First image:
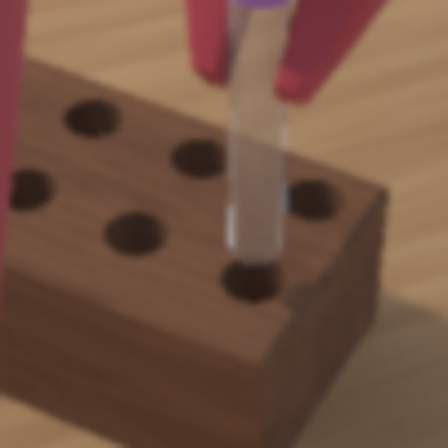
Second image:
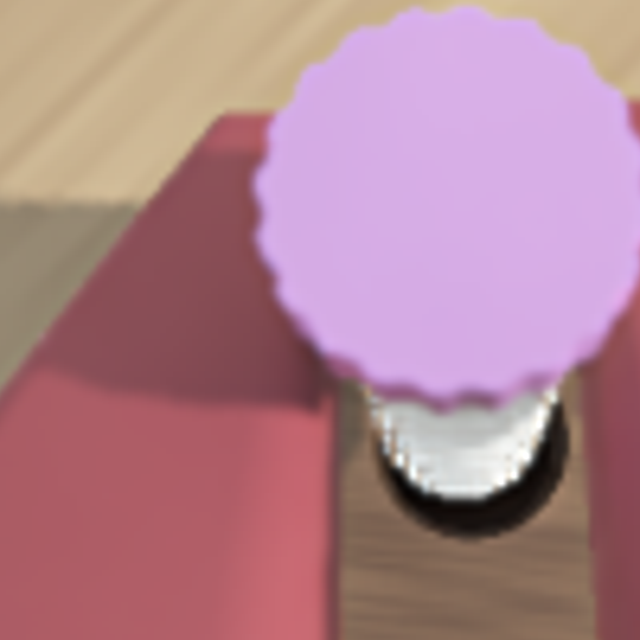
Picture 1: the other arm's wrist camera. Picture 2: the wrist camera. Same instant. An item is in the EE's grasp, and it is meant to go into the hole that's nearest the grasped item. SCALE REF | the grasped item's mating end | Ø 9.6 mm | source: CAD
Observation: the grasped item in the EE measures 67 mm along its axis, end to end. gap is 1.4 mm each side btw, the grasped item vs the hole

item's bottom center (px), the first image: (255, 246)
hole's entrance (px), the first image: (253, 279)
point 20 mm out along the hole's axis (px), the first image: (257, 198)
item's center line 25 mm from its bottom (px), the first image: (258, 146)
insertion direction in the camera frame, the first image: [-0.08, 0.84, 0.54]
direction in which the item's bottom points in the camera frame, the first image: [-0.06, 0.80, 0.60]
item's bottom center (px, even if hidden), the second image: (461, 416)
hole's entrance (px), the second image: (470, 440)
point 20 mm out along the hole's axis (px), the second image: (470, 433)
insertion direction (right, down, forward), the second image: [-0.02, 0.07, 1.00]
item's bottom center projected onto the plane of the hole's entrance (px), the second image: (461, 421)
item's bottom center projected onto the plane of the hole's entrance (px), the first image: (253, 284)
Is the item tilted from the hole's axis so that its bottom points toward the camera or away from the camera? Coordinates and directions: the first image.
away
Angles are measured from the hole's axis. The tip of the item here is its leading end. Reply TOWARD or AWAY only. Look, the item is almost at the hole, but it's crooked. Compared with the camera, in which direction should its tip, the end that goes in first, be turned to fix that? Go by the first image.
TOWARD
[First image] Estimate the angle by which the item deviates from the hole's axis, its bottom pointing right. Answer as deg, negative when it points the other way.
+1
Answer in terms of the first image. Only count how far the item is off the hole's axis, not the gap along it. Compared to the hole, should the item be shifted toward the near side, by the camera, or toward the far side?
Toward the far side, 1.3 mm.
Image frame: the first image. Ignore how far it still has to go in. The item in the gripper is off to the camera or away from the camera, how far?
To the camera, 1.3 mm.
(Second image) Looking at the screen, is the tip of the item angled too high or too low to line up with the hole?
Too low
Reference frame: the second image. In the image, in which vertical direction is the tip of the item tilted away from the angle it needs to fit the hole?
Down
